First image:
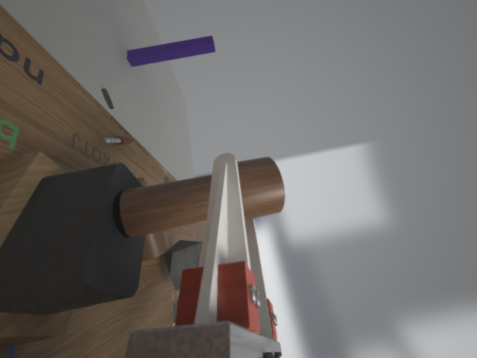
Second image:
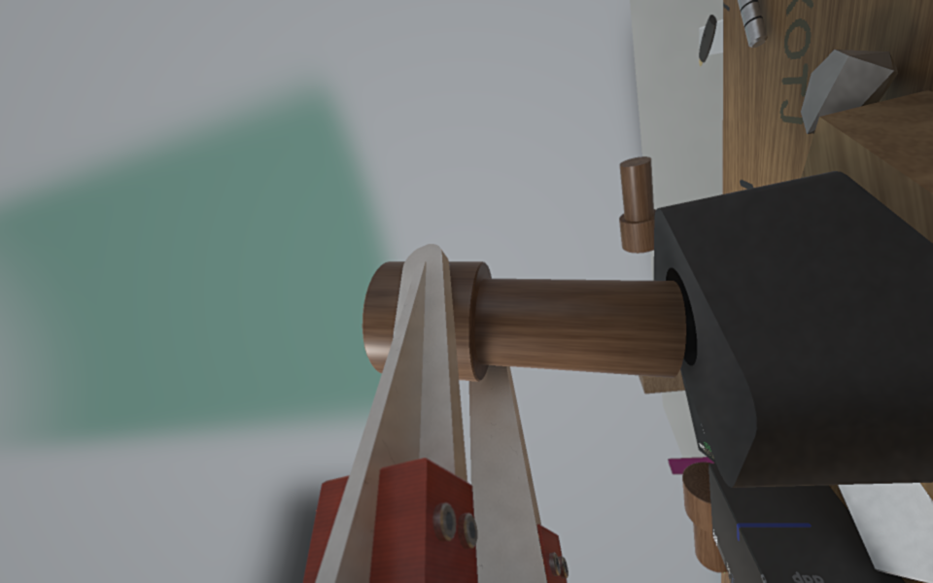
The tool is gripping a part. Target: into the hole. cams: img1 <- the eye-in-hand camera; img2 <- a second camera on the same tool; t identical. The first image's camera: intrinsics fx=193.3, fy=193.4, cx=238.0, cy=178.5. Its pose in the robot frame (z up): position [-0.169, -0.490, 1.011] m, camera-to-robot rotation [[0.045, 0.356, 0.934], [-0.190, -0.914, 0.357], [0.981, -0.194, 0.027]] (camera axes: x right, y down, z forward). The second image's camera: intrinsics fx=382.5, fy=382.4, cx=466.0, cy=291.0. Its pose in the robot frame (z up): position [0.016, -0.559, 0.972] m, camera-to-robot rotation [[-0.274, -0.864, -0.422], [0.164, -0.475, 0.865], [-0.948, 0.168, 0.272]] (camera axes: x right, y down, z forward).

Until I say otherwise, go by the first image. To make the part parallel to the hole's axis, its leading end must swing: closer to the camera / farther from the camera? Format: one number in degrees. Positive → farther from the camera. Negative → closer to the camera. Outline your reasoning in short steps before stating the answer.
If it were straight, the part would be seen about 61° from end-on
It's seen about 72° from end-on
Its tail end leans 72 - 61 = 11° farther from the camera, so its leading end points closer to the camera
Answer: 11

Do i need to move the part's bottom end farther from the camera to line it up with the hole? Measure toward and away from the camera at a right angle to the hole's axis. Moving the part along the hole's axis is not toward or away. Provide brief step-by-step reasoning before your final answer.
The first image: leading end at (130, 213), hole at (128, 213)
The second image: leading end at (670, 328), hole at (679, 316)
Let g be the gap along the axis, d the offset away from the first image's camera, and s the offset downward in the first image
s ≈ 0.3 mm
In the first image it looks 0.9 mm out along the axis: 0.87 g + 0.49 d = 0.9
In the second image it looks 3.4 mm across the axis (down is positive): -0.96 d + 0.29 s = 3.4
Solving: g = 3.0 mm, d = -3.5 mm
Answer: Yes
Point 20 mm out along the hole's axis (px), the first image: (161, 206)
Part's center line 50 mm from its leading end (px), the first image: (213, 196)
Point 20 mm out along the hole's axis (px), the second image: (608, 325)
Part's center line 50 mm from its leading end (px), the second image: (503, 321)
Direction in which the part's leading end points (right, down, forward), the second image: [0.97, 0.02, -0.24]
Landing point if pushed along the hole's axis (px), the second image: (681, 327)
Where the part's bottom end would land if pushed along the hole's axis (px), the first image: (125, 214)

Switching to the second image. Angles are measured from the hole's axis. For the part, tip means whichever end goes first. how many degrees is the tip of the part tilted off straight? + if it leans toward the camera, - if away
-3°

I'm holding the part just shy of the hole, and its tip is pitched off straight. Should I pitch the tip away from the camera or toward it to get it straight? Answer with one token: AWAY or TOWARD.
TOWARD
